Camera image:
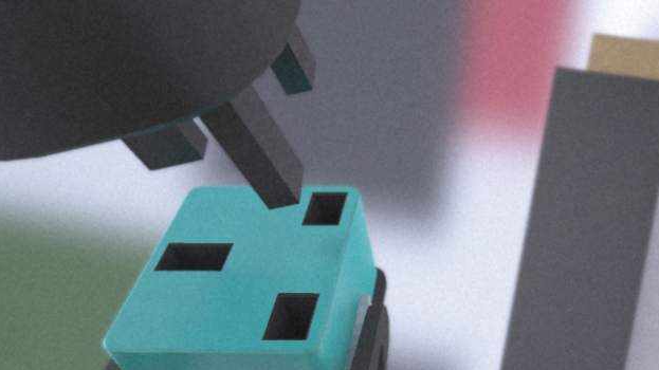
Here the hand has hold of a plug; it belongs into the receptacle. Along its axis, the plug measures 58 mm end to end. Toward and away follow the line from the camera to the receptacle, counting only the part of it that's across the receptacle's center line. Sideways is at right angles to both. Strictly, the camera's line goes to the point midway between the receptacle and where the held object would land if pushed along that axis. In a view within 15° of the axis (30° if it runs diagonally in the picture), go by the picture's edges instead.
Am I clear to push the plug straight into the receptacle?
No. Swing the plug's rear end 13° right and 3° away from the camera, pivoting on its tip. Twist it 6° clockwise, as seen from its rear end. Shift the plug 4.0 mm left and 7.0 mm toward the camera. Then push it straight in.
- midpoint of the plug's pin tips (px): [231, 146]
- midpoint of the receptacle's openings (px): [245, 257]
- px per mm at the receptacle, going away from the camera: 4.5
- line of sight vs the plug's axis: 57°
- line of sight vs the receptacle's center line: 49°
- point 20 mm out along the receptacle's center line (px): [193, 140]
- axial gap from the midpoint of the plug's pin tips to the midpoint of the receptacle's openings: 13.5 mm
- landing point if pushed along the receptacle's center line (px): [260, 220]
